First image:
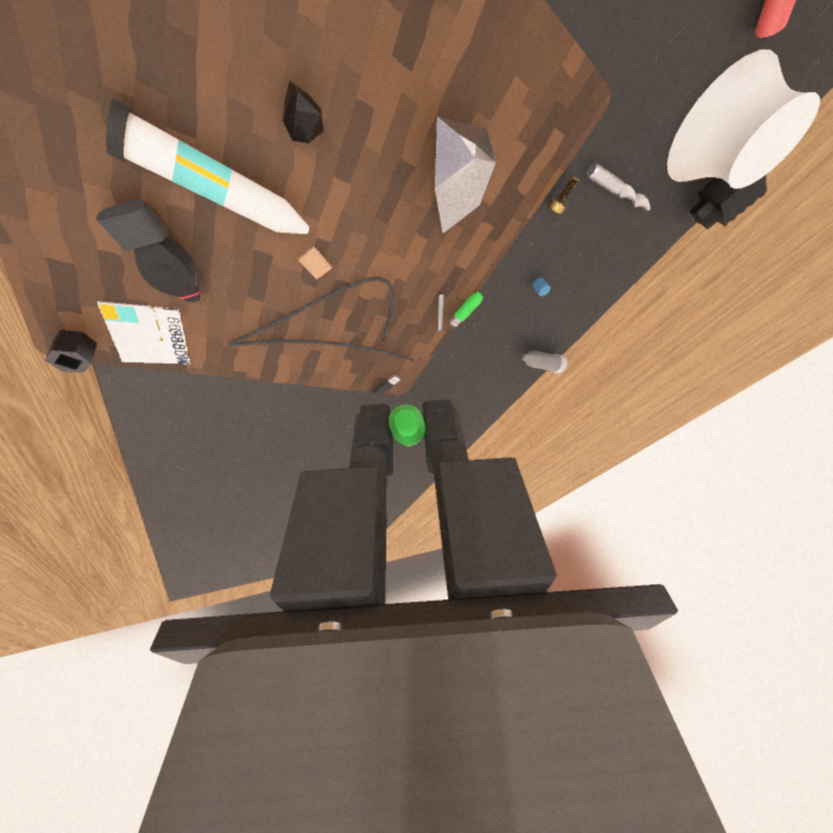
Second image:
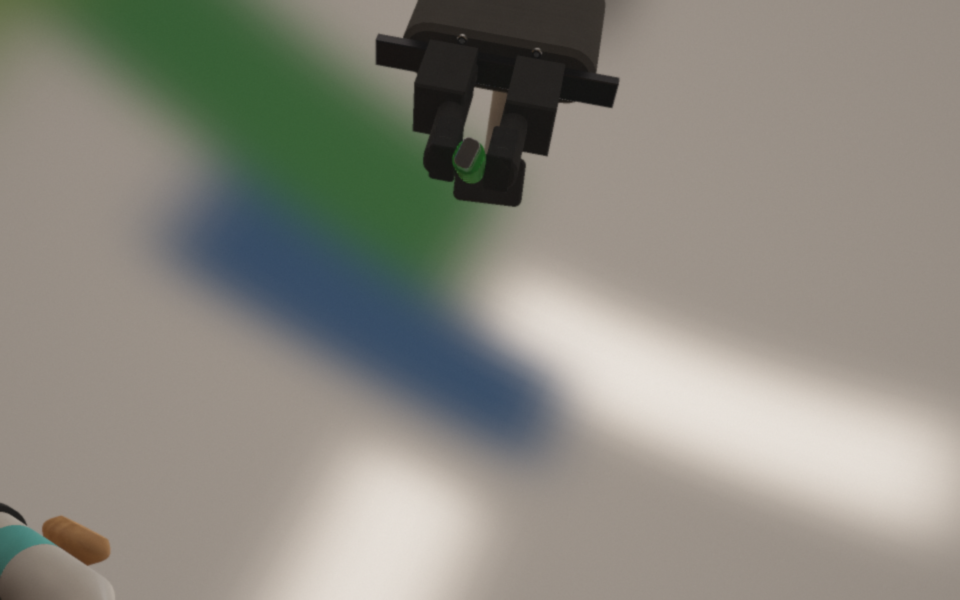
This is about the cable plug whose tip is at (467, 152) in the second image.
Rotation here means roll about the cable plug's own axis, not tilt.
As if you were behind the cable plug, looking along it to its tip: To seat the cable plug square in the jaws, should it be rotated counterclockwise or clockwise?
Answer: clockwise

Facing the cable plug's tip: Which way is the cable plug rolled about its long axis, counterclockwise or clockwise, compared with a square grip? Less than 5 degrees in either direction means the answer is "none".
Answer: clockwise

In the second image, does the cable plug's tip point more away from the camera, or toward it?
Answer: toward

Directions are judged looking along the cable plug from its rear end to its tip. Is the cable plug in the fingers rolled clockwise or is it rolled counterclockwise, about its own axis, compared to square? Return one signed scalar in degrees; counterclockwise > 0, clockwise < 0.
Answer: 16

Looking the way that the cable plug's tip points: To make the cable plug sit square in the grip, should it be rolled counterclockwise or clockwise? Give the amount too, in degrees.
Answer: clockwise, 16 degrees
